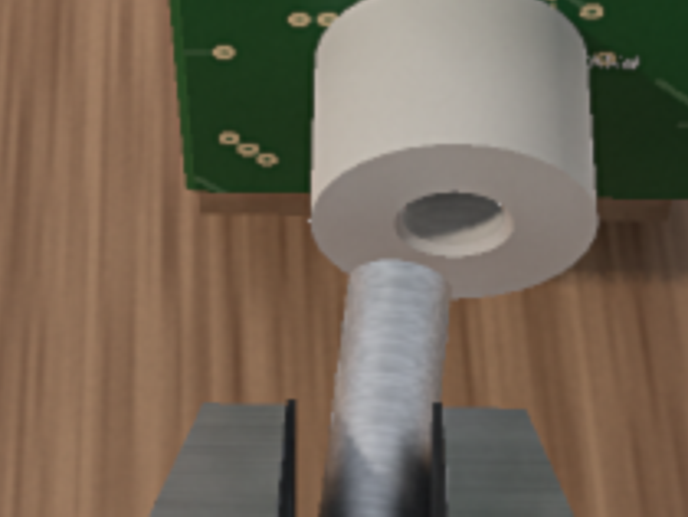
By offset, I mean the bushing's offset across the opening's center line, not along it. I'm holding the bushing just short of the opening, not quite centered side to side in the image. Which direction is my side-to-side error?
Leftward.
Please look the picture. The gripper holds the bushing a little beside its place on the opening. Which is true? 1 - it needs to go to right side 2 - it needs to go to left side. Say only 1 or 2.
1
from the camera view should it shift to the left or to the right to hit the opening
to the right
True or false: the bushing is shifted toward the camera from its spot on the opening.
True
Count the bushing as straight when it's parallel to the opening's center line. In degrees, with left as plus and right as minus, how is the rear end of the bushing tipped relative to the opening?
+6°
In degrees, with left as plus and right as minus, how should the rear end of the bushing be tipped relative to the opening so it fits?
-6°
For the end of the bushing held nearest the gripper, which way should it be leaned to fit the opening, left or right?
right
